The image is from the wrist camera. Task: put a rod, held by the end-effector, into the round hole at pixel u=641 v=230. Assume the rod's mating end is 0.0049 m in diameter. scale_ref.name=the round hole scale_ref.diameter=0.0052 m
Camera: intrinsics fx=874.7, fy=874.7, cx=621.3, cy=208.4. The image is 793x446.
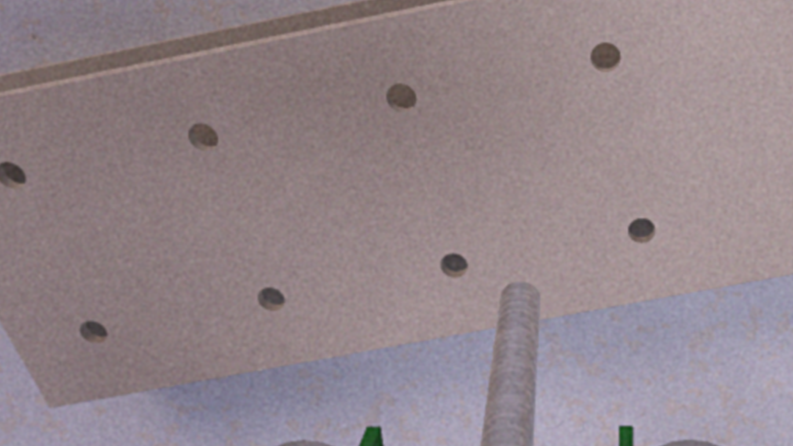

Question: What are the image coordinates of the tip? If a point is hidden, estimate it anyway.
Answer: (520, 296)
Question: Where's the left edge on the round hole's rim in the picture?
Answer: (627, 230)
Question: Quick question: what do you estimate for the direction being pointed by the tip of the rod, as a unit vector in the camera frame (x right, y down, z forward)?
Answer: [-0.06, -0.41, 0.91]
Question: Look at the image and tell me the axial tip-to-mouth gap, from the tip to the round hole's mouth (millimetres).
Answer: 55.7 mm
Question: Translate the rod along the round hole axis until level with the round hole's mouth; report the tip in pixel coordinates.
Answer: (547, 139)
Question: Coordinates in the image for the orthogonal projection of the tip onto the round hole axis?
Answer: (658, 417)
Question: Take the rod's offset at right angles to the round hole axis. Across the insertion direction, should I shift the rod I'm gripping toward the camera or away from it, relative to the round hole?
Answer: I should shift it away from the camera.
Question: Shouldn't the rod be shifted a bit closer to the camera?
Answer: No
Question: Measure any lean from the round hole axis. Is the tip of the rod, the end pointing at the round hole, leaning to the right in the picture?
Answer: No
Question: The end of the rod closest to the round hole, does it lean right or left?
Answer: It leans left.
